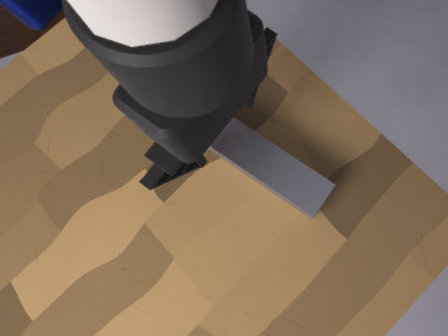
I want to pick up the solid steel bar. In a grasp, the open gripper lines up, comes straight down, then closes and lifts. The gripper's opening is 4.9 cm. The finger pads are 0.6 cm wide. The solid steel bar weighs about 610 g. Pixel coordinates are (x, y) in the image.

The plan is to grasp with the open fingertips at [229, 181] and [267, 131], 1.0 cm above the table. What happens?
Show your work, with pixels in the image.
Way in: clear.
The fingers overlap it by 1.0 cm from their tips.
Width at the pads: 2.9 cm
Once gripped, the pads press on it head-on.
Weight: about 610 g
Center of mass: [251, 154], 0.1 cm horizontally from the middle of where it's gripped
The pads can hold that.
Answer: It's held firmly, and lifts cleanly.
